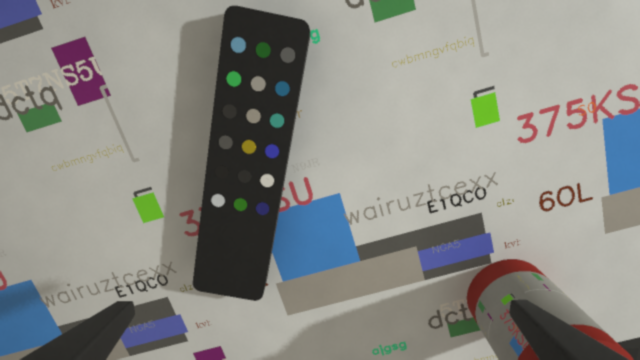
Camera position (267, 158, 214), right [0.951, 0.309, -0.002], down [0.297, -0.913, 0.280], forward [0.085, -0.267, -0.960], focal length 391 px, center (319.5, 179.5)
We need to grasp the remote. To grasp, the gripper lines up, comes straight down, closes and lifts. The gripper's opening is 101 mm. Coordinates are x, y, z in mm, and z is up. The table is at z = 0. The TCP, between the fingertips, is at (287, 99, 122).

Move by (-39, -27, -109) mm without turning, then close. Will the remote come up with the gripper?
Yes.

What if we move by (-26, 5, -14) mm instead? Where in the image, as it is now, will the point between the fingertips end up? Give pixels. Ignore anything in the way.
(243, 240)

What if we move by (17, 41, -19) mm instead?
(420, 169)

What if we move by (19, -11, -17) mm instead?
(368, 320)

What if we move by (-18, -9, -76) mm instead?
(278, 213)
